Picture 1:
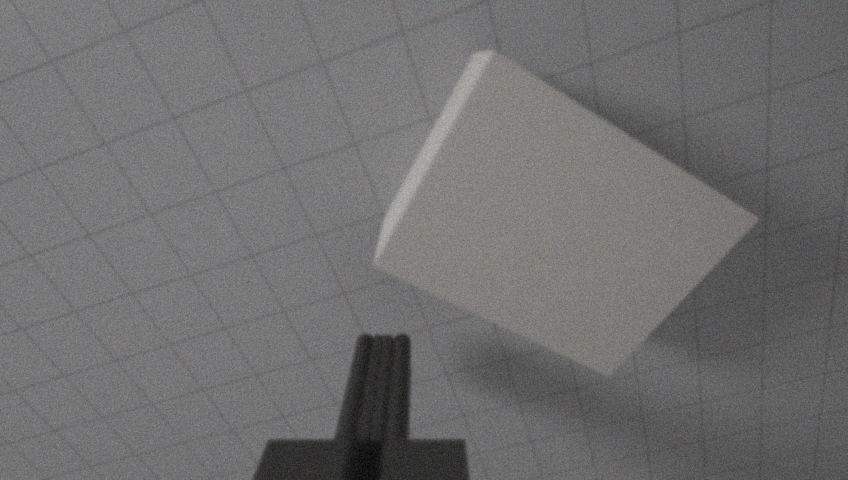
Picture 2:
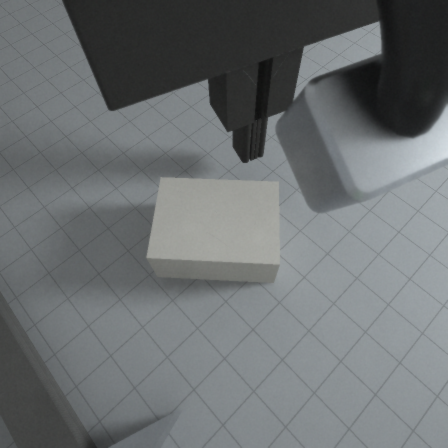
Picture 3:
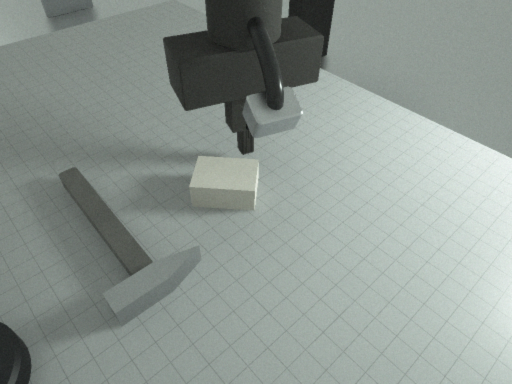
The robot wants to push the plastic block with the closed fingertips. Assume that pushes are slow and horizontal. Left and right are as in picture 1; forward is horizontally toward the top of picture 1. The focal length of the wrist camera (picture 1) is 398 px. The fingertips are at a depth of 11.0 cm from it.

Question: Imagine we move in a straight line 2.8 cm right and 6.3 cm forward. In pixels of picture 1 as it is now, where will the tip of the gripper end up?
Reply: [502, 123]

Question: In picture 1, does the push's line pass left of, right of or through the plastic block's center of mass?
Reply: Left of it

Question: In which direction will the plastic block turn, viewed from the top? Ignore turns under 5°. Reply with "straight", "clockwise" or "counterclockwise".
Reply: clockwise
